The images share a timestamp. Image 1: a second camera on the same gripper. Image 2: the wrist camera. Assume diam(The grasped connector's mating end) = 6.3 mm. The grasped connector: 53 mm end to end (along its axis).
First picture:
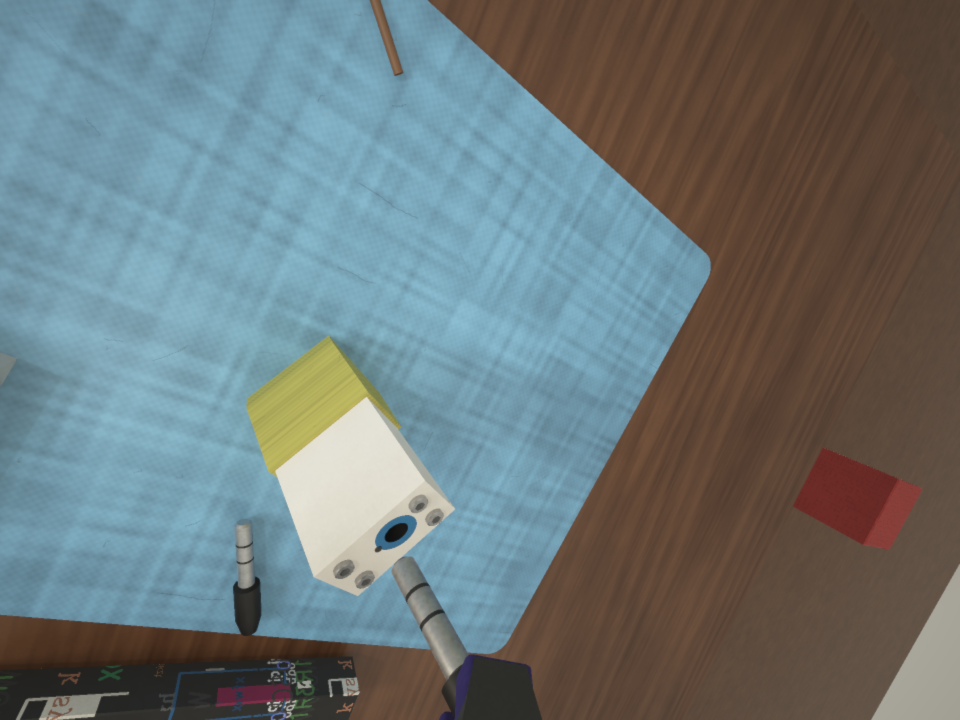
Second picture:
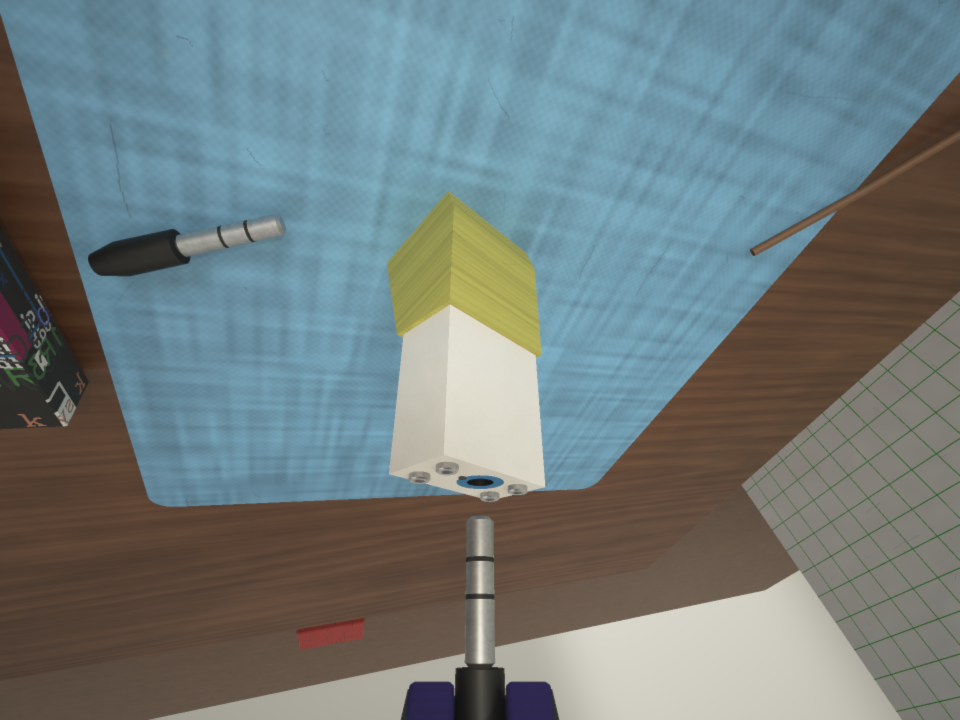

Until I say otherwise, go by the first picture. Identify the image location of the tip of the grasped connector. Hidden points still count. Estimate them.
(401, 562)
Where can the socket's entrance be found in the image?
(396, 532)
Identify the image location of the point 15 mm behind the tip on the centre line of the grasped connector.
(429, 614)
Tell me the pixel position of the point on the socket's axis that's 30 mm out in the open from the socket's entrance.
(452, 631)
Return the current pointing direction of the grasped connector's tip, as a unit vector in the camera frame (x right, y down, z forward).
[-0.55, -0.48, 0.69]
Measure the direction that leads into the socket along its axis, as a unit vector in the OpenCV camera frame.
[-0.55, -0.48, 0.69]
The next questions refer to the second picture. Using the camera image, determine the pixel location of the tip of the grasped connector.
(480, 517)
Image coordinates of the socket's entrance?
(480, 482)
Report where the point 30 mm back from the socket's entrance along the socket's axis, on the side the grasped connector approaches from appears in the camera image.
(480, 616)
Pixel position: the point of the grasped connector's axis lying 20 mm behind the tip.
(480, 612)
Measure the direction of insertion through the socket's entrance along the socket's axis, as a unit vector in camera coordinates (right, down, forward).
[0.00, -0.86, 0.52]
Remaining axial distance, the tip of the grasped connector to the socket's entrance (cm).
0.93 cm
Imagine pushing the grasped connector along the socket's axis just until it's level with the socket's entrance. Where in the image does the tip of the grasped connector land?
(480, 479)
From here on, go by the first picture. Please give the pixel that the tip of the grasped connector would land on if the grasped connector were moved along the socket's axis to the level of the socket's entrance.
(386, 535)
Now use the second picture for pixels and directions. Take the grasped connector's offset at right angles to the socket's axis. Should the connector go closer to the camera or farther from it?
Farther
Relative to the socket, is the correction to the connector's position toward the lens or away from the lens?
Away from the lens
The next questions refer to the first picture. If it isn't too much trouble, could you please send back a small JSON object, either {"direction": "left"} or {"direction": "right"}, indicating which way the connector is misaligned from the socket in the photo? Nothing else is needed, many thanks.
{"direction": "left"}
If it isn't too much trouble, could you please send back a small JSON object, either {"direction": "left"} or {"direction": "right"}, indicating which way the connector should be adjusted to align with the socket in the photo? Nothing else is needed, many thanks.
{"direction": "right"}
